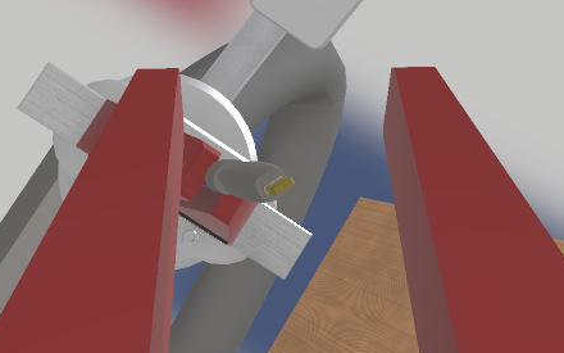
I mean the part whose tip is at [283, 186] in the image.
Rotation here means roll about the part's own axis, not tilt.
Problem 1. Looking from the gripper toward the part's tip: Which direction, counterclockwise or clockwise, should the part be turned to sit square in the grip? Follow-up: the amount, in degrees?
26.7° clockwise
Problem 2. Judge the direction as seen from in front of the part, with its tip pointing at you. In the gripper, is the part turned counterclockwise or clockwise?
Clockwise
